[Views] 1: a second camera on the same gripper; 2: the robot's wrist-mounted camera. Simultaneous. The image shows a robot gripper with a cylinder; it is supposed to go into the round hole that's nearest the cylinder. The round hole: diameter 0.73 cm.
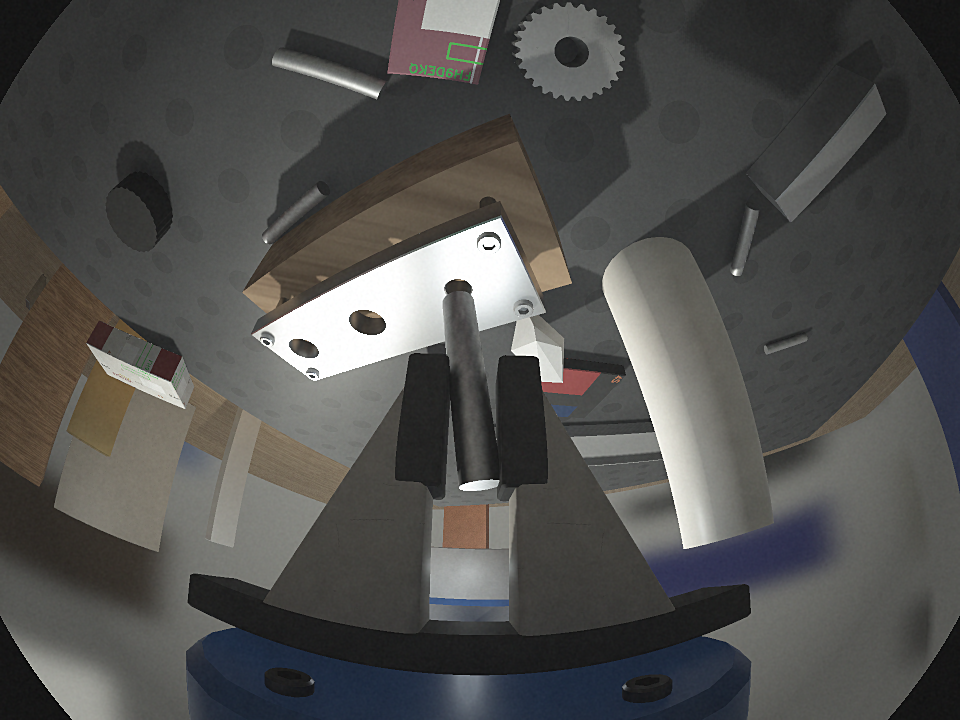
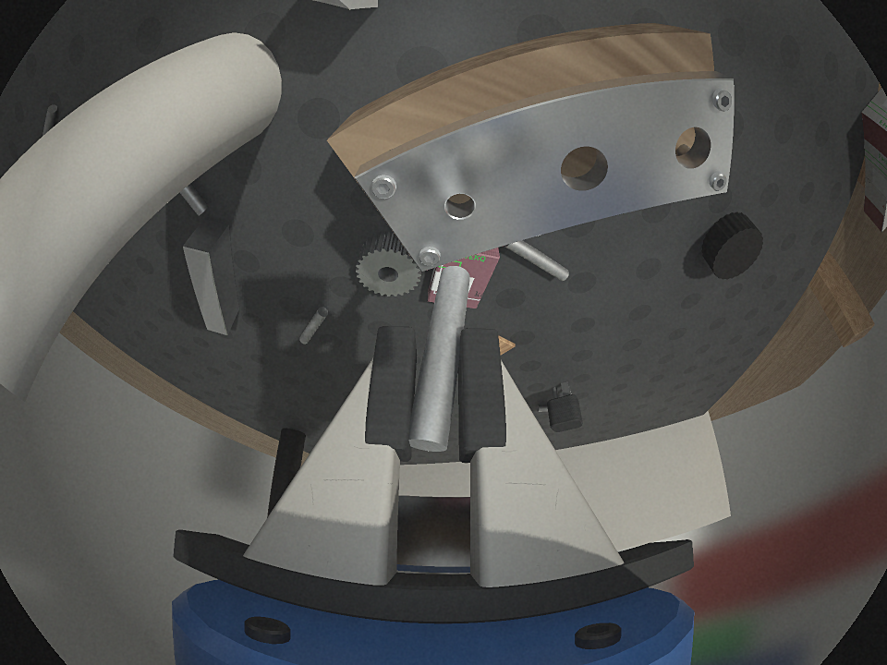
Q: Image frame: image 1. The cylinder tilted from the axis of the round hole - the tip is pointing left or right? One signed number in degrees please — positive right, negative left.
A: -8

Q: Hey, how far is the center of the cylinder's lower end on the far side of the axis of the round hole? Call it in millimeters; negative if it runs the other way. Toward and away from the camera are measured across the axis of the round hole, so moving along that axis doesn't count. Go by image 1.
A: -10.4

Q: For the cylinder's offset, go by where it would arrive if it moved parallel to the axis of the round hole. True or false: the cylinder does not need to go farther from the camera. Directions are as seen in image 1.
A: False
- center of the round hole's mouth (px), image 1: (458, 289)
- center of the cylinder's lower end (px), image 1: (458, 302)
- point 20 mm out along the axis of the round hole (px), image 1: (454, 347)
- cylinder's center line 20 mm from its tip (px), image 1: (467, 378)
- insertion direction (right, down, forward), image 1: [0.01, -0.82, 0.57]
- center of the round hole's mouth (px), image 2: (460, 206)
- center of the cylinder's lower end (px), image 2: (455, 276)
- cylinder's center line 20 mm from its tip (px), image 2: (443, 346)
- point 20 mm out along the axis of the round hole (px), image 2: (463, 257)
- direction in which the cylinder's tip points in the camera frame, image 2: [0.14, -0.80, 0.58]
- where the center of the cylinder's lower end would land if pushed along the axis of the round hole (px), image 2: (454, 238)
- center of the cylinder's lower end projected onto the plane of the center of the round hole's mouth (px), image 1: (461, 260)

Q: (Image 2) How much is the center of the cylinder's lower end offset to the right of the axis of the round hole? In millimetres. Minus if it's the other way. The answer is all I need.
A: -1.9

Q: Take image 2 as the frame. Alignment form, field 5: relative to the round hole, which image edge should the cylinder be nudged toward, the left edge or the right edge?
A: Right edge

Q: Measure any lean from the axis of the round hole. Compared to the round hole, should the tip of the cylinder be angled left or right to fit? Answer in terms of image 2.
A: Left.

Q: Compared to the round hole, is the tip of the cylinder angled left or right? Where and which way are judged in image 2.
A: Right.
